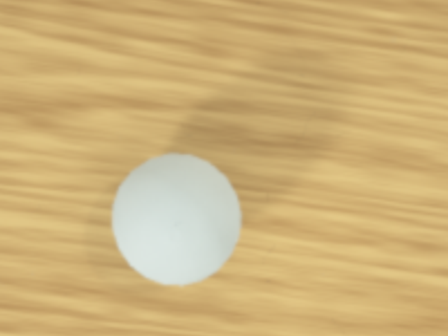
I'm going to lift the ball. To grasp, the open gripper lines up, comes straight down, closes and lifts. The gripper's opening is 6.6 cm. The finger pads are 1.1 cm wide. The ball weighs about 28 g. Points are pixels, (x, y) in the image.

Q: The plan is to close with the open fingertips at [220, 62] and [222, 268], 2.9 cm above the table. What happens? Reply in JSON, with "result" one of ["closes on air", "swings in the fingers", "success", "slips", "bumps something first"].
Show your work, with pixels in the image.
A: Way in: a finger hits the ball at [207, 273].
Answer: {"result": "bumps something first"}
